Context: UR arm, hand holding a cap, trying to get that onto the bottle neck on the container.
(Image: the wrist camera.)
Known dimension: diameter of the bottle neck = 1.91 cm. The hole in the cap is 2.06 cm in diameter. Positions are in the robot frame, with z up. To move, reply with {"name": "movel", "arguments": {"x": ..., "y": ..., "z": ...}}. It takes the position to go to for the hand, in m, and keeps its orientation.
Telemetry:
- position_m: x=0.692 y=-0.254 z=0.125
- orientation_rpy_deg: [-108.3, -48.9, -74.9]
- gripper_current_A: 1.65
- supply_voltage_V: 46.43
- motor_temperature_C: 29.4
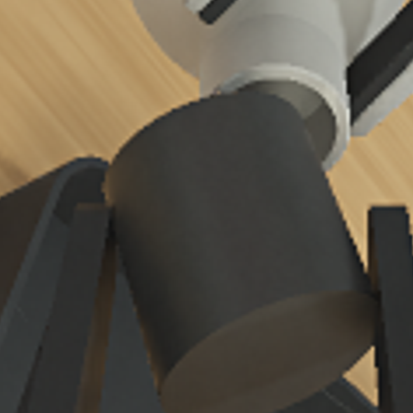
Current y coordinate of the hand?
-0.254 m
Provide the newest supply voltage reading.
46.43 V
